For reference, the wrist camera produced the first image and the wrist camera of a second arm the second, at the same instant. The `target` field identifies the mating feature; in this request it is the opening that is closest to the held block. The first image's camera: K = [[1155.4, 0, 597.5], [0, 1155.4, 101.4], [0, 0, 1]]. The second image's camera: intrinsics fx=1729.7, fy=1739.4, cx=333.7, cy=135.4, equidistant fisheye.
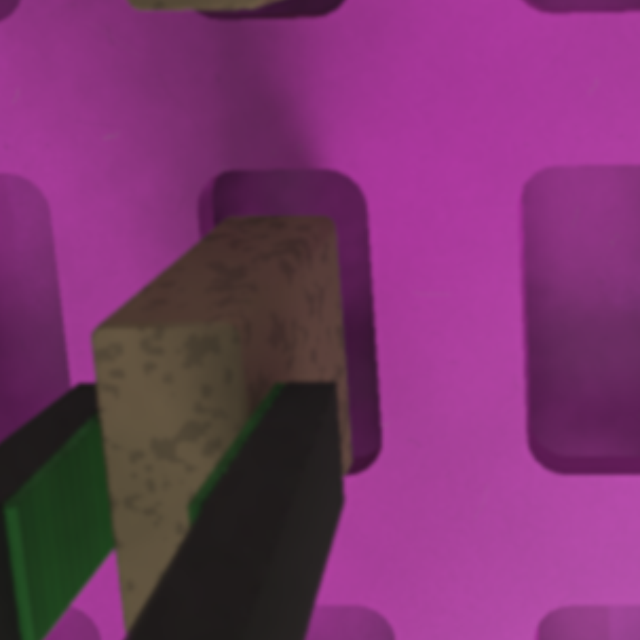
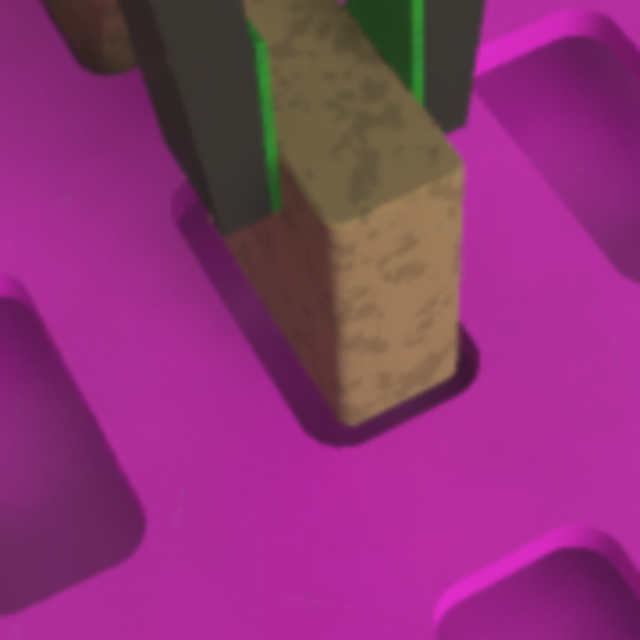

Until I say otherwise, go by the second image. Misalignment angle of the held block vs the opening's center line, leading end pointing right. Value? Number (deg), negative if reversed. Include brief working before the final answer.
Leading end at [326, 287]
30 mm back along its center line: [315, 120]
If it were straight, that would be at [314, 120]
The difference has a component of 0.6 px right
At about 9.79 px/mm, that's 0.6 / 9.79 = 0.1 mm
Its back end leans asin(0.1 / 30) = 0° that way
=> 0

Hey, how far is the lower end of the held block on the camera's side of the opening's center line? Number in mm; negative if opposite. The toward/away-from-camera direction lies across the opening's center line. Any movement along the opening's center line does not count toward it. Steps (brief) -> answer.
The second image: leading end at [326, 287], opening at [319, 280]
The first image: leading end at [288, 344], opening at [291, 326]
Let g be the gap along the axis, d the offset away from the second image's camera, and s the offset to the right in the second image
s ≈ 0.7 mm
In the second image it looks -0.8 mm out along the axis: 0.57 g + 0.82 d = -0.8
In the first image it looks 2.0 mm out along the axis: 0.46 g - 0.86 d - 0.22 s = 2.0
Solving: g = 1.2 mm, d = -1.8 mm
=> 1.8

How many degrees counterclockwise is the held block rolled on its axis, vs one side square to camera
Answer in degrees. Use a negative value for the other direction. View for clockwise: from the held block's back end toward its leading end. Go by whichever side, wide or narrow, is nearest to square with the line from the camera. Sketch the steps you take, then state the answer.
Across its leading end, its midline runs from [272, 312] to [379, 261]
Square to the camera, that would run from [265, 291] to [387, 282]
So it's rolled about 26° counterclockwise
=> 26
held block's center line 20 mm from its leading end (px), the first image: [236, 413]
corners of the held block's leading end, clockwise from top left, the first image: [224, 218], [332, 217], [350, 465], [246, 465]
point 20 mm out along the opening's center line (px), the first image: [239, 392]
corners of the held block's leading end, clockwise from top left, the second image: [205, 207], [308, 160], [456, 371], [345, 427]
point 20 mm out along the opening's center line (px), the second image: [311, 174]
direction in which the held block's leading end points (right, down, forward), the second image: [0.03, 0.63, 0.77]
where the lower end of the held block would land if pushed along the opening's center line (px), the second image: [326, 292]
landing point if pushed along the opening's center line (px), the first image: [291, 340]
